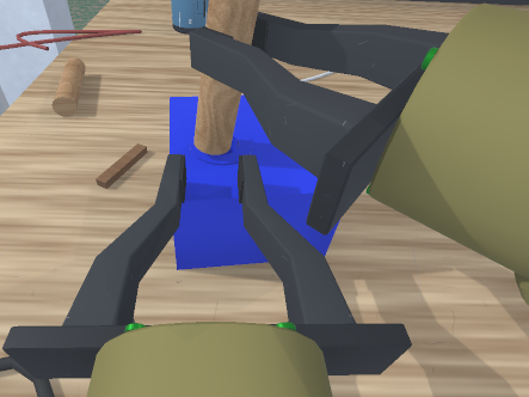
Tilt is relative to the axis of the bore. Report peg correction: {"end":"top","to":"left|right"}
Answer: {"end":"top","to":"left"}
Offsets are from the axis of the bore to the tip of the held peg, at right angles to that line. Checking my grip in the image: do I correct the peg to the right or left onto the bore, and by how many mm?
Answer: Right, 4.5 mm
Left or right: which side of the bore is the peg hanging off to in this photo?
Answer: left
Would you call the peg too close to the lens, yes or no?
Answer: Yes
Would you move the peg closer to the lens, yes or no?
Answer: No
